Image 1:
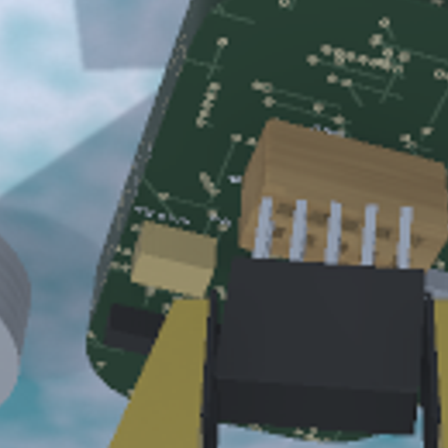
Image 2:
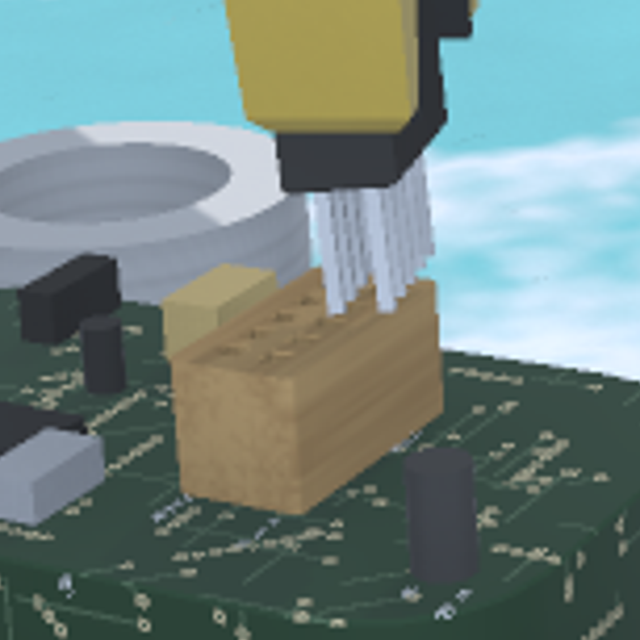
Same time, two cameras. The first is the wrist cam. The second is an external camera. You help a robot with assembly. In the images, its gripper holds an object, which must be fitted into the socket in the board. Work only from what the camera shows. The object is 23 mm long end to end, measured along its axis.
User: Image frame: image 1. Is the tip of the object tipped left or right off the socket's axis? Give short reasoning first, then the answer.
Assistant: Tip at [336, 217]
20 mm back along its center line: [318, 380]
If it were straight, that would be at [337, 371]
The difference has a component of 18.8 px left
At about 10.84 px/mm, that's 18.8 / 10.84 = 1.7 mm
Its tail end leans asin(1.7 / 20) = 5° that way, so its tip points right
So: Right

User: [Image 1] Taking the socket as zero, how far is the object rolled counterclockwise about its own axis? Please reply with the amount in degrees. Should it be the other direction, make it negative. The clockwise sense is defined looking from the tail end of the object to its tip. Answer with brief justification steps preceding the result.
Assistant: Across its tip, its midline runs from [262, 212] to [410, 222]
Matched to the socket, that would run from [266, 196] to [405, 237]
So it's rolled about 19° counterclockwise
So: 19

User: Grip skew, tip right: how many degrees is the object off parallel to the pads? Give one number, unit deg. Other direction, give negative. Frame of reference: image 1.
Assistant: 5

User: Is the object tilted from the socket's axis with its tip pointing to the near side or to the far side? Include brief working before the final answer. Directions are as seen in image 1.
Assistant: If it were straight, the object would be seen about 45° from end-on
It's seen about 50° from end-on
Its tail end leans 50 - 45 = 5° to the far side, so its tip points to the near side
So: Near side

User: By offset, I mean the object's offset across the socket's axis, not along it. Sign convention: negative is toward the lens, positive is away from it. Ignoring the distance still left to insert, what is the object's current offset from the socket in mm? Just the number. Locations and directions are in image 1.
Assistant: -5.5

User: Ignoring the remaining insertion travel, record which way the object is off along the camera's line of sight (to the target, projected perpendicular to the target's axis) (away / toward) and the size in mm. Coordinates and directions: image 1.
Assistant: Toward, 5.5 mm
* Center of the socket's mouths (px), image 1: [344, 238]
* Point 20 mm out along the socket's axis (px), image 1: [346, 388]
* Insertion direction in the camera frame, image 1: [-0.01, -0.69, 0.73]
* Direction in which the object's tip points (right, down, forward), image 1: [0.08, -0.74, 0.67]
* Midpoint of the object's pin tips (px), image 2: [383, 283]
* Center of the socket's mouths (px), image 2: [306, 319]
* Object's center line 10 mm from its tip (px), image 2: [366, 144]
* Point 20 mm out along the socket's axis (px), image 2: [285, 45]
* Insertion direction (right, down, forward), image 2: [0.07, 0.95, 0.29]
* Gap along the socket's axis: 2.4 mm
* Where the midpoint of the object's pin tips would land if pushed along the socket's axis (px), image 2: [385, 315]
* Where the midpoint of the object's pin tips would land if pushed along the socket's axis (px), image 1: [336, 200]

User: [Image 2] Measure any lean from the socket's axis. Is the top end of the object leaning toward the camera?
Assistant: No
